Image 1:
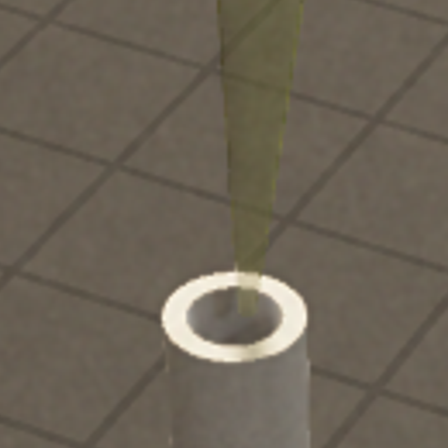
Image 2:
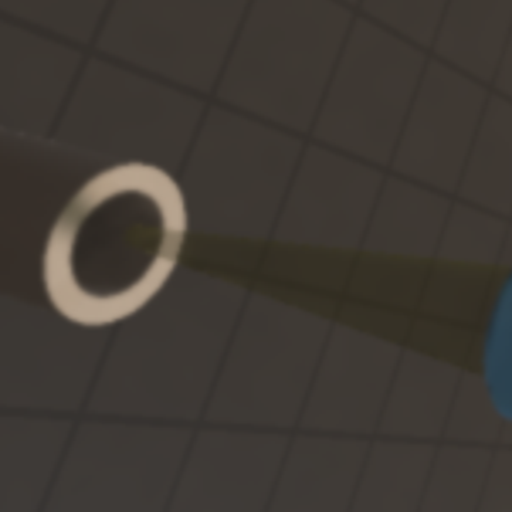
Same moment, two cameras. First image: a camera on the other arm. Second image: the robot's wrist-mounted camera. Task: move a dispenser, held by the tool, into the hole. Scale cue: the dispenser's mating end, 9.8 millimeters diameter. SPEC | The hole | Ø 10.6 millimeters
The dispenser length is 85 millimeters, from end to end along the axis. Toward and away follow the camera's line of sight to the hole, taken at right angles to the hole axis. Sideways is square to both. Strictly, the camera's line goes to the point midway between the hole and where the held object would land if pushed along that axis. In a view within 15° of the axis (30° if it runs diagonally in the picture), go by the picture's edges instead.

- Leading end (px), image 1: [246, 311]
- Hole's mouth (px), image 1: [234, 316]
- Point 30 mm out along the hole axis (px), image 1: [222, 70]
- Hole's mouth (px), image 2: [119, 243]
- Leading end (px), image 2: [132, 235]
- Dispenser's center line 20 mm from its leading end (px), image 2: [296, 273]
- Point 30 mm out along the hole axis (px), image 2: [358, 315]
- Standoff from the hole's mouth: 0.2 mm
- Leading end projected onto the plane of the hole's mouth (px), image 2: [130, 234]
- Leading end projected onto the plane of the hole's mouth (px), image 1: [246, 313]

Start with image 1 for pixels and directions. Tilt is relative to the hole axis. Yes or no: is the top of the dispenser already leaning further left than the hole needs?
no

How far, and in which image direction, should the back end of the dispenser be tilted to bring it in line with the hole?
4° to the left

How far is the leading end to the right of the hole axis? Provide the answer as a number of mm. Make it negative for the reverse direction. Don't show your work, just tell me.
+1.3

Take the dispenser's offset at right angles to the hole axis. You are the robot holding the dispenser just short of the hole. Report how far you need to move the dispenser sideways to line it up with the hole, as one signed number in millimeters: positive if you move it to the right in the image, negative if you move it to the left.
-1.3 mm
